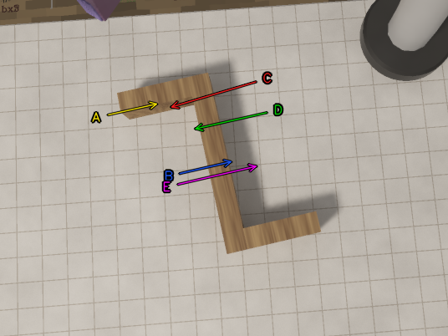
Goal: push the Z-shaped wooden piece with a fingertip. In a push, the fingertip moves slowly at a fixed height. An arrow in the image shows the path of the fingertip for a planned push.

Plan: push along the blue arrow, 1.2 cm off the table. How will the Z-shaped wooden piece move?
It slides along with almost no turn.
